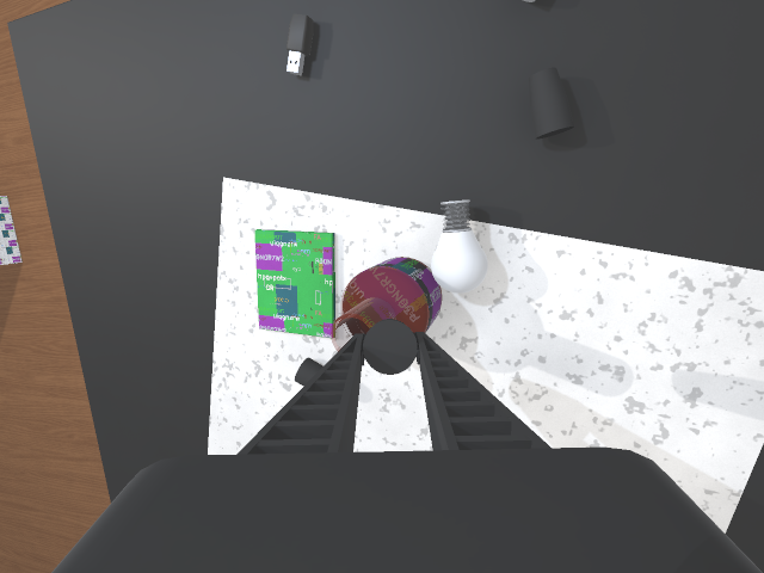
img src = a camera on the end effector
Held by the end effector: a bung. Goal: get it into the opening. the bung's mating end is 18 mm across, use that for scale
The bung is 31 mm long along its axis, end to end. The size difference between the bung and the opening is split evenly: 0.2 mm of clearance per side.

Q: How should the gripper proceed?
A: Tilt the bung's back end 17 degrees to the left and 13 degrees toward the bottom of the picture, pivoting on its tip. Shift the bung 20.1 mm to the left and 4.6 mm toward the bottom of the picture. Then push it straight in.
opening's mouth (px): [353, 337]
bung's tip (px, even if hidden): [389, 337]
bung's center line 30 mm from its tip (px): [390, 347]
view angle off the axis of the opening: 29 degrees
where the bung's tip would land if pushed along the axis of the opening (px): [395, 331]
